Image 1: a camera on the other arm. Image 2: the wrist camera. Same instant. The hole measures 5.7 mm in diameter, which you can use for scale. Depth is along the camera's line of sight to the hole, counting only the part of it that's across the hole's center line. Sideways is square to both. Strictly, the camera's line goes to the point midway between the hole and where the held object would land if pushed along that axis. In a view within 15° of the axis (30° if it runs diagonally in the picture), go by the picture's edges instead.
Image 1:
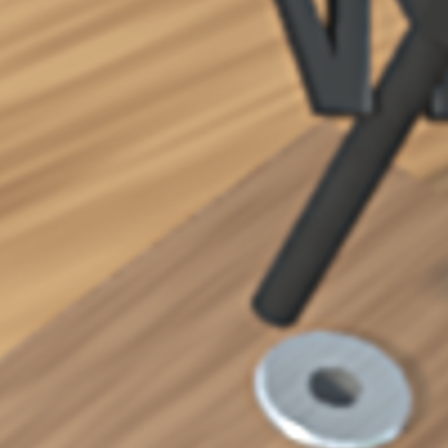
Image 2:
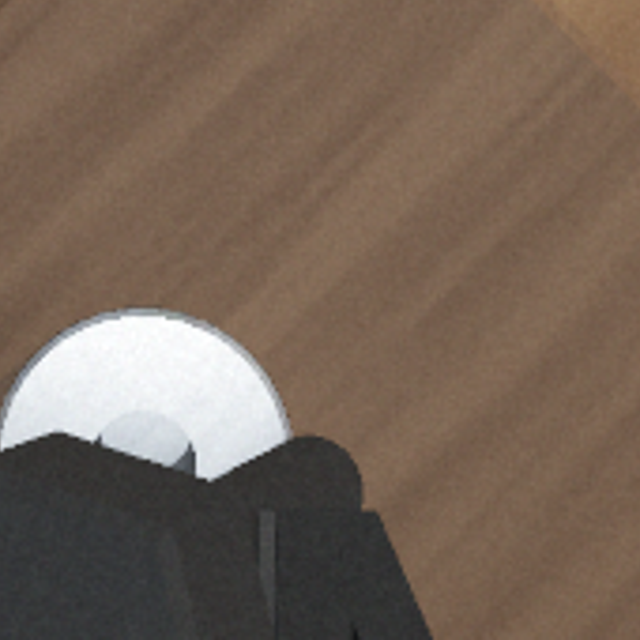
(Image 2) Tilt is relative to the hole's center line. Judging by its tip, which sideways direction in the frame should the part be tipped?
Left

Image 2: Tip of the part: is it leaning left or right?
Right.
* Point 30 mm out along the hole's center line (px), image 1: (389, 189)
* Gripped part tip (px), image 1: (275, 308)
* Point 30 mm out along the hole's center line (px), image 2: (136, 546)
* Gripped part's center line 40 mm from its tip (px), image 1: (434, 37)

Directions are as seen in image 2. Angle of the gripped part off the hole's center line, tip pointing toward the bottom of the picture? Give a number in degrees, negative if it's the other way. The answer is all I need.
0.9
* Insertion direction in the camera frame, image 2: [0.02, 0.17, 0.98]

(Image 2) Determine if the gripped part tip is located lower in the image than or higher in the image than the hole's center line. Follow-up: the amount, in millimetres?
Higher, 0.2 mm

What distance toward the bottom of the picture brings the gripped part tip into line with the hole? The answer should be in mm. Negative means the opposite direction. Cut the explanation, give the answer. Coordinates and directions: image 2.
0.2
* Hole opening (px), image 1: (334, 387)
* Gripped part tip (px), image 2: (310, 490)
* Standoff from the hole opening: 12.1 mm
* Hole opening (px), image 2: (142, 465)
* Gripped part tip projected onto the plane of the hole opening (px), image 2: (299, 462)
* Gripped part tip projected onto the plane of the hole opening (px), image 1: (256, 385)

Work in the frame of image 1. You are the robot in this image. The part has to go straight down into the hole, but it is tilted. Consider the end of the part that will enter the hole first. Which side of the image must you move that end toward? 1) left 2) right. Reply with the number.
2
